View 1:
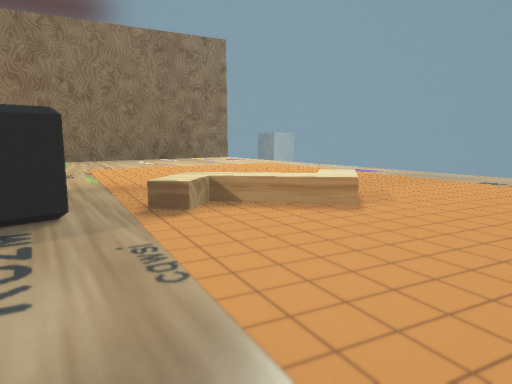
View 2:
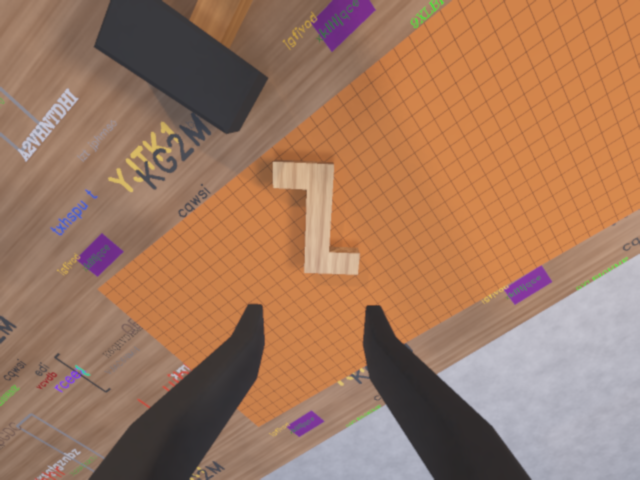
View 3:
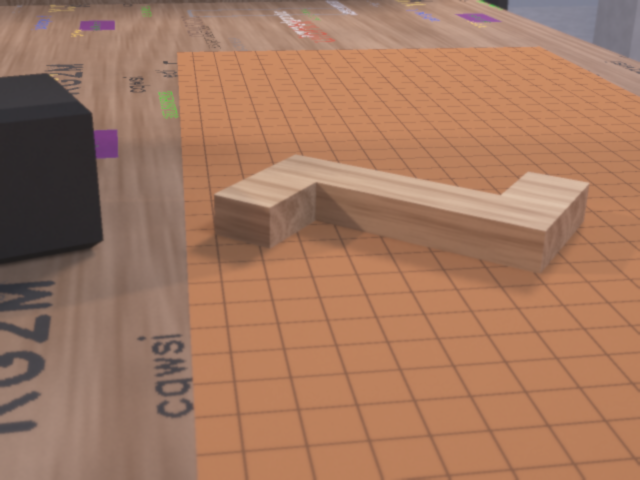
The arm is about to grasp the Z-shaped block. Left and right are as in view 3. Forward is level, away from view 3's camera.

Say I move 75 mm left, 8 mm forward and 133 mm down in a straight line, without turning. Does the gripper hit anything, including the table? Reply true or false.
true
